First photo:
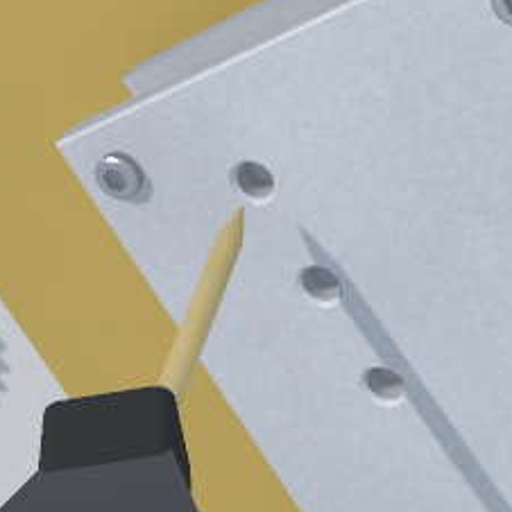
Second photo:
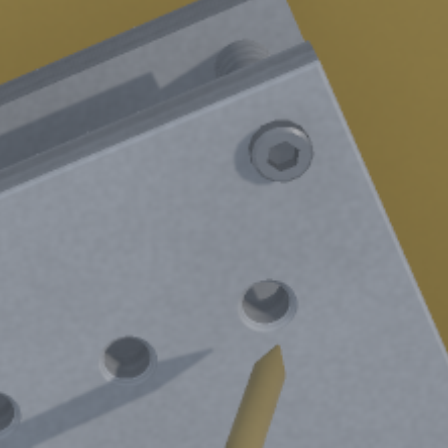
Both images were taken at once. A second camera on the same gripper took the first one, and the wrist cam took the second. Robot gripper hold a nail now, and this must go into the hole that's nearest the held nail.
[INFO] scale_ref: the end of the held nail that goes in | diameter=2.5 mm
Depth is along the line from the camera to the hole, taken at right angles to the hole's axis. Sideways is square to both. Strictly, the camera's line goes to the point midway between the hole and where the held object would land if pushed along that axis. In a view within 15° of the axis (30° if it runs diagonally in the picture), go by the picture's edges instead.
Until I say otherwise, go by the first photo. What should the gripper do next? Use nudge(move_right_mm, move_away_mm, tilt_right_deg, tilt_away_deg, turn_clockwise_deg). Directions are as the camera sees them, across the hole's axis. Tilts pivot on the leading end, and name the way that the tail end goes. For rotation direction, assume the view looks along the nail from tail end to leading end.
nudge(-0.6, 0.6, -14, -16, 0)
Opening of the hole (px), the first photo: (252, 183)
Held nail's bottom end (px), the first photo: (242, 207)
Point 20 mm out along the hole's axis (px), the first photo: (159, 299)
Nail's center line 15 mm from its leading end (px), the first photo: (189, 343)
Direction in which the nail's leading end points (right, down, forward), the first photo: [0.34, -0.77, 0.53]
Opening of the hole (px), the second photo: (267, 306)
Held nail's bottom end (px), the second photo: (278, 346)
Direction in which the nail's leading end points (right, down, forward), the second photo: [0.37, -0.31, 0.88]
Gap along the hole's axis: 4 mm
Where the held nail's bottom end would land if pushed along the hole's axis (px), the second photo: (266, 315)
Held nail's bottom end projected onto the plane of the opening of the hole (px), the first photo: (261, 183)
